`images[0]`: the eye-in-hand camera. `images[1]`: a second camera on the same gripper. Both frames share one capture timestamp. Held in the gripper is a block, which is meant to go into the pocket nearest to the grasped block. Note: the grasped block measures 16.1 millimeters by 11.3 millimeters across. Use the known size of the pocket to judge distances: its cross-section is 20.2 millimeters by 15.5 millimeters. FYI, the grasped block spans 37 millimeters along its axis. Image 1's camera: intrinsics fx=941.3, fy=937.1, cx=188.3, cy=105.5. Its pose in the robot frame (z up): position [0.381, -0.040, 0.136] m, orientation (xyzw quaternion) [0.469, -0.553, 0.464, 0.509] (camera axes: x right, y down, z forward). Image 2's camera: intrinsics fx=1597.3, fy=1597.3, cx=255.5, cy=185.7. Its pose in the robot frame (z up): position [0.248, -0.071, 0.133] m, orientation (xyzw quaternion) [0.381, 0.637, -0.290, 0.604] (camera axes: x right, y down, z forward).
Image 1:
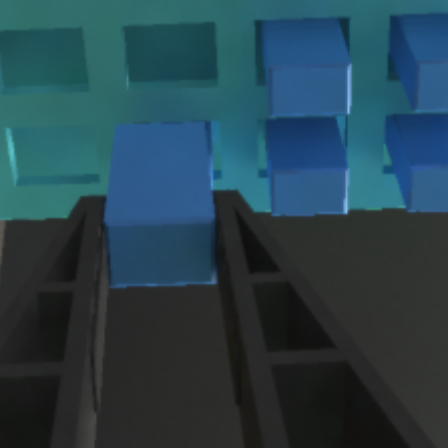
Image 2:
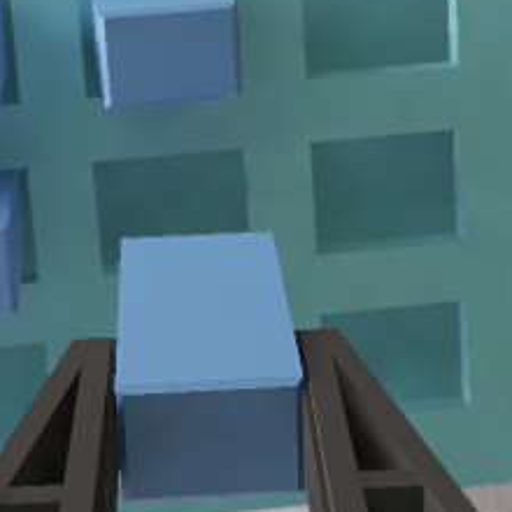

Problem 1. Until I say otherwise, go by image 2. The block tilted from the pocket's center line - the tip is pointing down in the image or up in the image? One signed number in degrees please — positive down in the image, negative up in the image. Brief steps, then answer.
Tip at (198, 282)
30 mm back along its center line: (208, 406)
If it were straight, that would be at (226, 379)
The difference has a component of 27.5 px down in the image
At about 10.44 px/mm, that's 27.5 / 10.44 = 2.6 mm
Its rear end leans asin(2.6 / 30) = 5° that way, so its tip points up in the image
Answer: -5
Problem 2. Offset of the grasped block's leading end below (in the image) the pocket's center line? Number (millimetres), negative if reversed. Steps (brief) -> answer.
Tip at (198, 282), pocket at (174, 212)
Gap along the axis ≈ 38.0 mm
Pushed straight in, it lands at (173, 198)
Its miss has a component of 14.3 px up in the image
Scale that way ≈ 7.39 px/mm
Offset = 14.3 / 7.39 = 1.9 mm
Answer: -1.9
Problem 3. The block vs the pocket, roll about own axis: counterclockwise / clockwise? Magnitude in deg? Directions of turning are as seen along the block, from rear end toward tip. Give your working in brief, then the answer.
Across its tip, its midline runs from (130, 285) to (266, 279)
Matched to the pocket, that would run from (130, 287) to (266, 277)
So it's rolled about 2° clockwise
Answer: 2° clockwise
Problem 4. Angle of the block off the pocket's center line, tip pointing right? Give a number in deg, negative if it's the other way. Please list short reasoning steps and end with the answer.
Tip at (198, 282)
30 mm back along its center line: (208, 406)
If it were straight, that would be at (226, 379)
The difference has a component of 18.0 px left
At about 11.04 px/mm, that's 18.0 / 11.04 = 1.6 mm
Its rear end leans asin(1.6 / 30) = 3° that way, so its tip points right
Answer: 3
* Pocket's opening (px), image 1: (170, 56)
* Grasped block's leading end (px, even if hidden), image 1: (161, 150)
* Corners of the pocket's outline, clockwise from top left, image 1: (121, 25), (215, 22), (218, 87), (127, 90)
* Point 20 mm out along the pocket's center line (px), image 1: (165, 97)
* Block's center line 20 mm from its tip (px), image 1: (160, 200)
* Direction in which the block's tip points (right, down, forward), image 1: [-0.03, -0.37, 0.93]
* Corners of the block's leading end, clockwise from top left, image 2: (127, 242), (265, 235), (267, 321), (132, 328)
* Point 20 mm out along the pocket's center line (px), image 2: (186, 254)
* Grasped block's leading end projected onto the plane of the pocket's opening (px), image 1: (170, 65)
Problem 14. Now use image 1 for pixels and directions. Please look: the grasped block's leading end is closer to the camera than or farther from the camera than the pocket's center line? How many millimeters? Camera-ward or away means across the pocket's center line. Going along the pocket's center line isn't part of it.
1.9 mm farther
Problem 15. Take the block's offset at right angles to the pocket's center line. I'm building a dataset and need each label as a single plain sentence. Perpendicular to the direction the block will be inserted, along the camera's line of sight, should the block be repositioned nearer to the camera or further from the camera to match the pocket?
It should be repositioned nearer to the camera.
